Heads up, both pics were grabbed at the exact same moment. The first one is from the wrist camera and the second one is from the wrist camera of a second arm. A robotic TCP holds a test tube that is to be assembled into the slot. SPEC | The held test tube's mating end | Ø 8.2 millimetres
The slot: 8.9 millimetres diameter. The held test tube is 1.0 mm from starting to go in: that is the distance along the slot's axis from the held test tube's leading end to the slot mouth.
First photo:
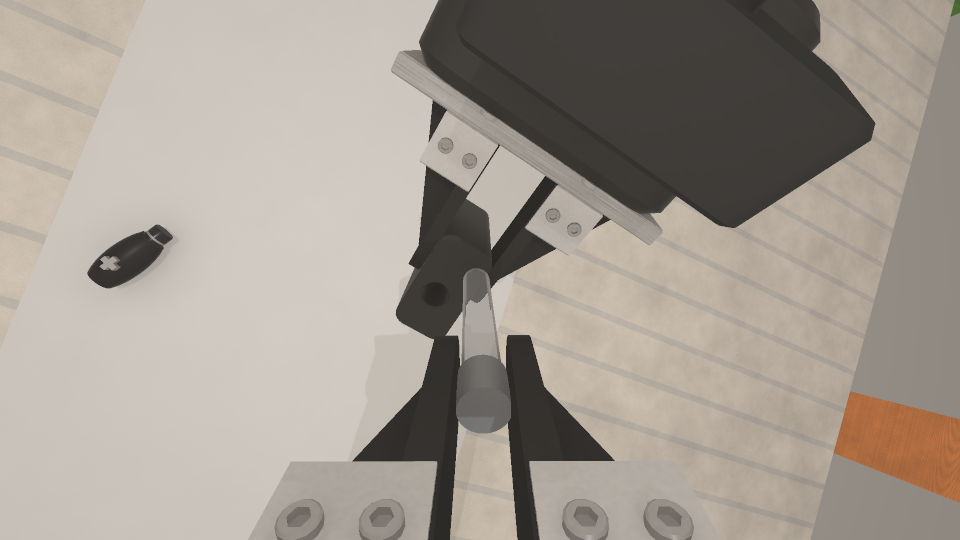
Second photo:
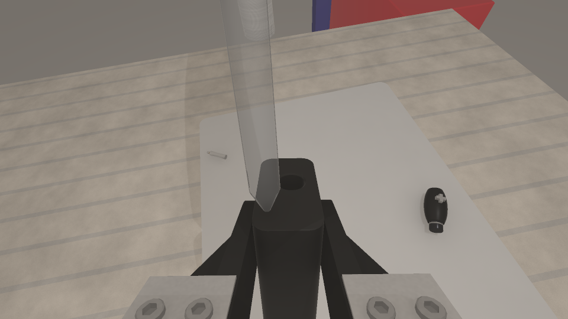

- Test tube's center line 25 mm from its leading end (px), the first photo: (477, 304)
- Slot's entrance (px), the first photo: (434, 295)
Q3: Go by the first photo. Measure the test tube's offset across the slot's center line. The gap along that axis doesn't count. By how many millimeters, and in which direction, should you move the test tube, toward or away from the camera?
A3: 10.8 mm away from the camera
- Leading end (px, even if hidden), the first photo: (475, 272)
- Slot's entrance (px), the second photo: (291, 181)
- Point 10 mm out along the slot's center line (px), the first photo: (431, 308)
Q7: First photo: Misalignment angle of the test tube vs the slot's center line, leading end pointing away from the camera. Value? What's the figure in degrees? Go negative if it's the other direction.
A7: 1
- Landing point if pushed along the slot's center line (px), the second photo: (267, 212)
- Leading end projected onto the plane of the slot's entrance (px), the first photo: (475, 271)
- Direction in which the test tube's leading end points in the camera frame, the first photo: [-0.03, -0.35, 0.94]
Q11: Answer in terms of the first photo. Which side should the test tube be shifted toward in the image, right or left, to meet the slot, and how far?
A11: Left, 12.2 mm
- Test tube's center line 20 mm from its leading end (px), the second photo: (259, 145)
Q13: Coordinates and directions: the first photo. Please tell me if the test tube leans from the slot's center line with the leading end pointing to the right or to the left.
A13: Left
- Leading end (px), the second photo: (267, 209)
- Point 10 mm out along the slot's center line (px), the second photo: (291, 154)
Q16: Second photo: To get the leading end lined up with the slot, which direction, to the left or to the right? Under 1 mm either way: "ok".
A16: Right
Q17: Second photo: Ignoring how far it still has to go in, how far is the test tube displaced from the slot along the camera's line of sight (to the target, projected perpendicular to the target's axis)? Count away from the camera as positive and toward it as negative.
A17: -14.5 mm
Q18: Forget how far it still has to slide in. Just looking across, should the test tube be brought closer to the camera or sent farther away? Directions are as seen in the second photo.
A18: farther away
